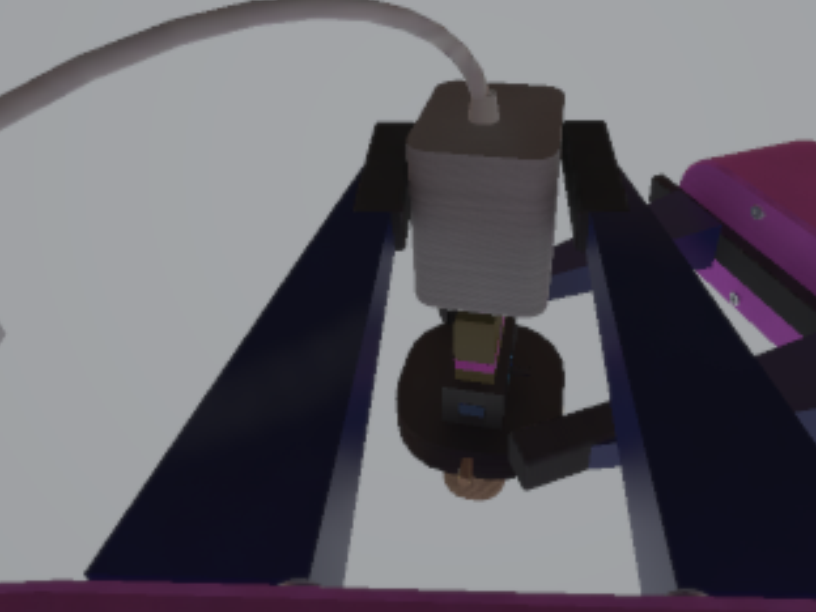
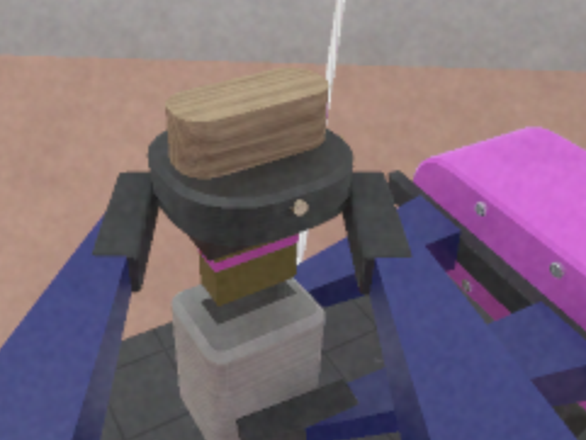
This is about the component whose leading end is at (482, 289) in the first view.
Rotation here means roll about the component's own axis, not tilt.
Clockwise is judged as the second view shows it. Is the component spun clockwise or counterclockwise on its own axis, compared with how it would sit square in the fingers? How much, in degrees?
30° counterclockwise

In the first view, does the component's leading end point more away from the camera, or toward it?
Toward

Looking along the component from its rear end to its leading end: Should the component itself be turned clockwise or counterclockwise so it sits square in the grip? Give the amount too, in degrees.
30° clockwise
